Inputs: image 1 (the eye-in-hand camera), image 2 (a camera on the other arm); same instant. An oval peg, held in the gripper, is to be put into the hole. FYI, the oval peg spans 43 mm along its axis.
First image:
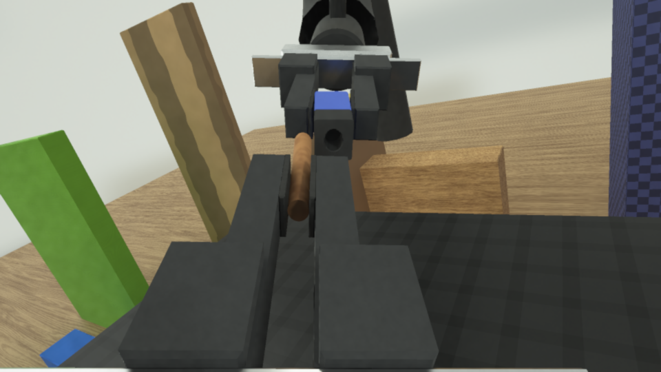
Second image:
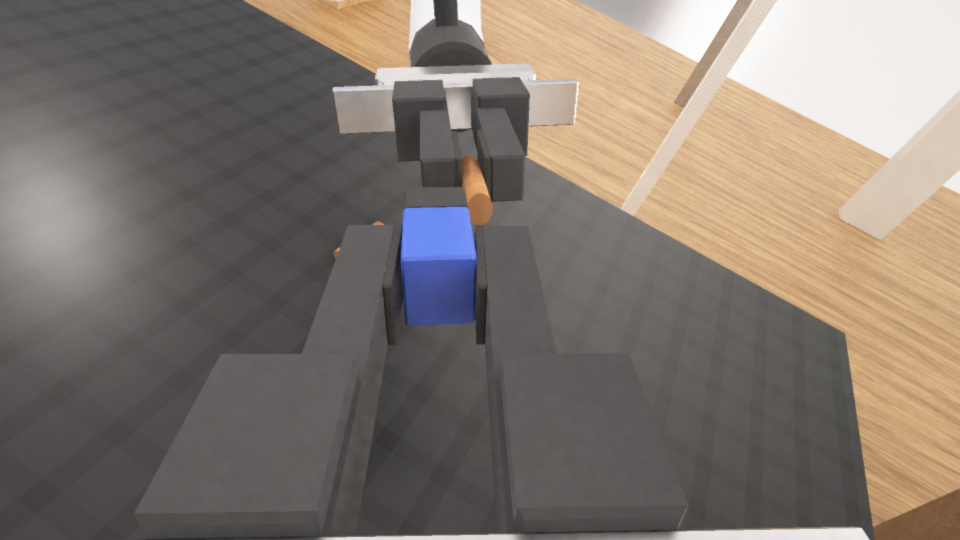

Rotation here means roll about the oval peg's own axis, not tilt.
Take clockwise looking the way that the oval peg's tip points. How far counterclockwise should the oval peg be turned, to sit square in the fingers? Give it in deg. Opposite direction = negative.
-1
